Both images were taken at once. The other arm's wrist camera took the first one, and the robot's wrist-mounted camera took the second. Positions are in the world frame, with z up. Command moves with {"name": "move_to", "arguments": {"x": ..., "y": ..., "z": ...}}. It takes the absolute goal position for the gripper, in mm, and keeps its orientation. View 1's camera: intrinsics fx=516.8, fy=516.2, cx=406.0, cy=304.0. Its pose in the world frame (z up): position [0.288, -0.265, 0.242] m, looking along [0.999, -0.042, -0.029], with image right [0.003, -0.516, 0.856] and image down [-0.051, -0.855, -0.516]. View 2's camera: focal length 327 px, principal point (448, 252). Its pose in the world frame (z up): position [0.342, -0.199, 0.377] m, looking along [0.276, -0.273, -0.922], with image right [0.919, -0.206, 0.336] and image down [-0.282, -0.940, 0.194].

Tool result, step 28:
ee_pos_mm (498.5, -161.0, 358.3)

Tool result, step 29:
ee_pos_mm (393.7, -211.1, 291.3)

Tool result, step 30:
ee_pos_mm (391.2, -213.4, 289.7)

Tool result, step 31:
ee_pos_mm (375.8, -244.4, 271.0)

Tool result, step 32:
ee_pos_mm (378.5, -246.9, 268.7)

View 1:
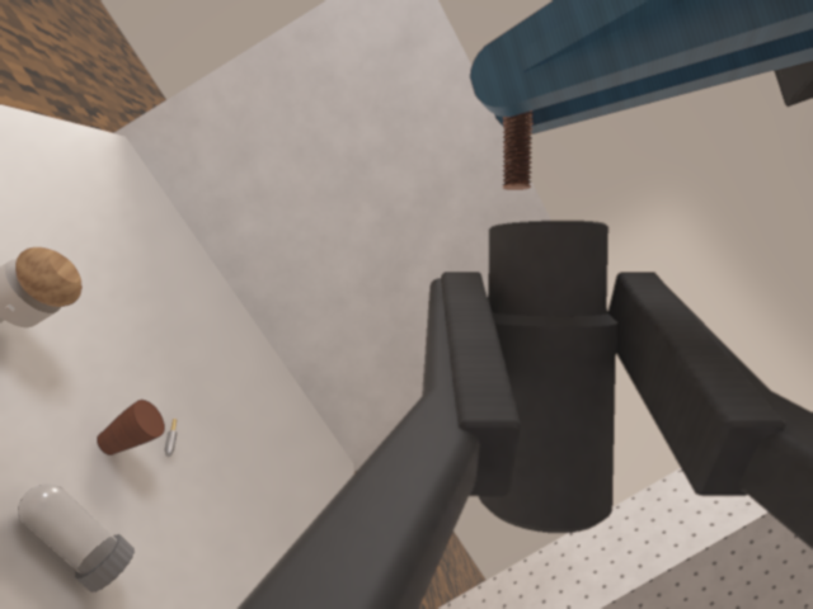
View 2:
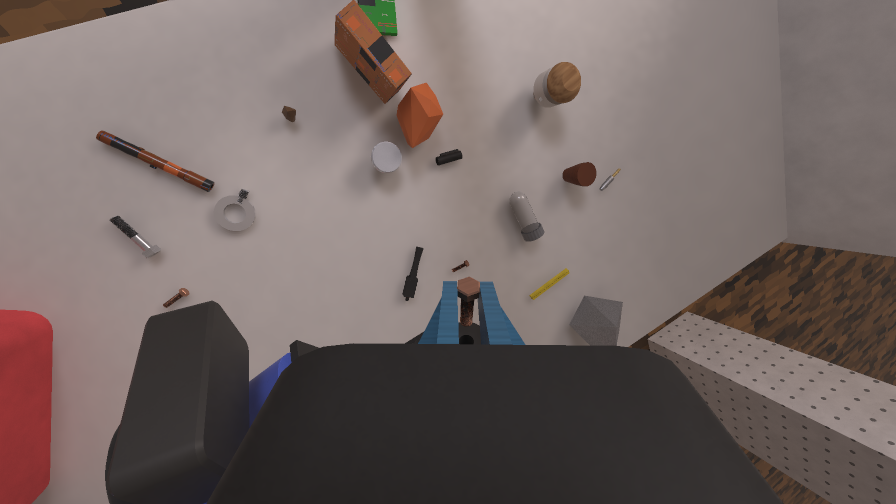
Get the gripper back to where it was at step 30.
{"name": "move_to", "arguments": {"x": 391.2, "y": -213.4, "z": 289.7}}
